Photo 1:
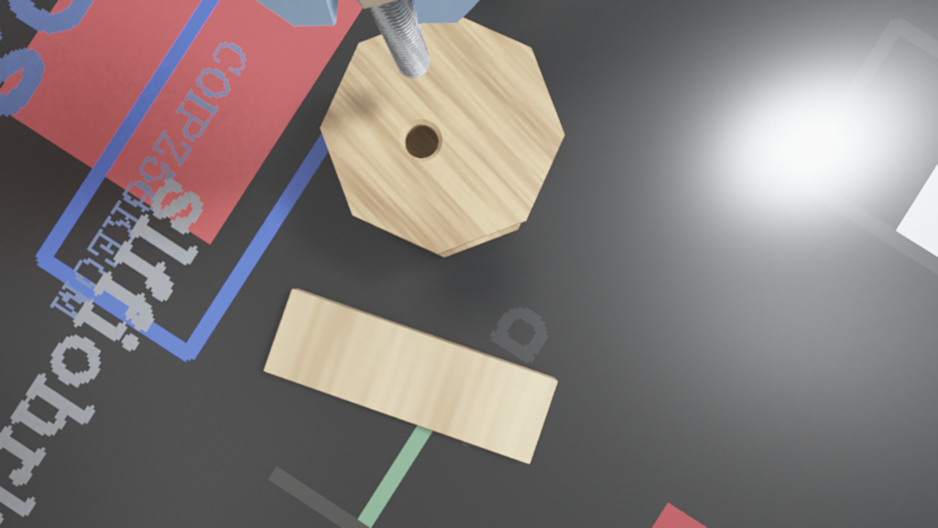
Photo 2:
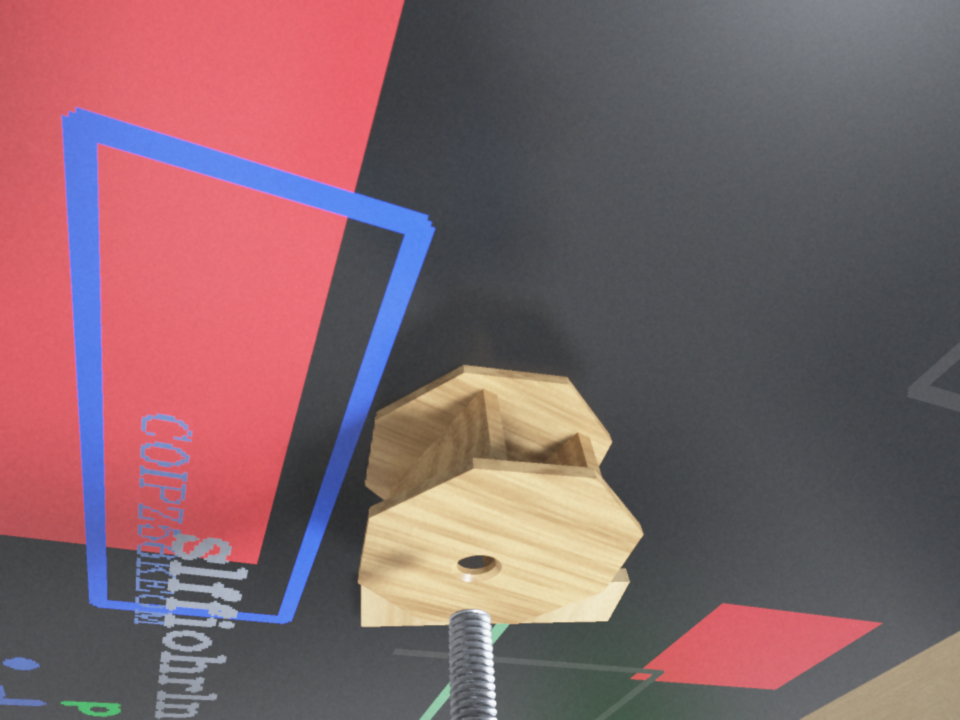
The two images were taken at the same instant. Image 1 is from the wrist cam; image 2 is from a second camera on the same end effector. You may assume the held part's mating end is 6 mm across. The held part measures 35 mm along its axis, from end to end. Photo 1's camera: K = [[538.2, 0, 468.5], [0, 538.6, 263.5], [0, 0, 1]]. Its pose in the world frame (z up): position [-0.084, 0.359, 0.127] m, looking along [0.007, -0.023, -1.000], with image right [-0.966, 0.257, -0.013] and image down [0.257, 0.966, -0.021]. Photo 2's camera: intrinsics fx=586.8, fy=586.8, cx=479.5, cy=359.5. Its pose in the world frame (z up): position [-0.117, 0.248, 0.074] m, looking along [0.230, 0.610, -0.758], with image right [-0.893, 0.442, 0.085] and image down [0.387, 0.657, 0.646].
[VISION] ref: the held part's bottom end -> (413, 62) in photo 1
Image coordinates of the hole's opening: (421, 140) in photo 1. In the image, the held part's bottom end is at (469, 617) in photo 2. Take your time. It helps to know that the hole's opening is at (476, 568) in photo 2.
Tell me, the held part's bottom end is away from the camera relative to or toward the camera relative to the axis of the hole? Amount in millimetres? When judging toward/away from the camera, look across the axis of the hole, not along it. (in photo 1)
away, 9.7 mm

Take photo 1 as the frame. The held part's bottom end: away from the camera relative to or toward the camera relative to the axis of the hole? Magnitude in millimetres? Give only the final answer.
away, 9.7 mm

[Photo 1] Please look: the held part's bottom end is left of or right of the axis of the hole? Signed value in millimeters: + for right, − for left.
3.3

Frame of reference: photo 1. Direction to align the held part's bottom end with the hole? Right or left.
left

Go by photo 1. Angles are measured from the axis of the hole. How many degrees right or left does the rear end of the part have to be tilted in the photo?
2° right.

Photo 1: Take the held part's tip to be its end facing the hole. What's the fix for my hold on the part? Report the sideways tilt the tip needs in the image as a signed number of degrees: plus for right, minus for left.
-2°
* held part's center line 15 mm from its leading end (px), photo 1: (397, 20)
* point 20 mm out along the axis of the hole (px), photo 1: (408, 109)
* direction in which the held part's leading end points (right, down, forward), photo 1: [0.05, 0.03, 1.00]
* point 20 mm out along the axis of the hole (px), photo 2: (488, 697)
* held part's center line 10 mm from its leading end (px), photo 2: (472, 695)
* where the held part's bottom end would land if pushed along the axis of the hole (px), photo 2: (463, 535)
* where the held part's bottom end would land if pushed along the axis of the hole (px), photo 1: (421, 88)
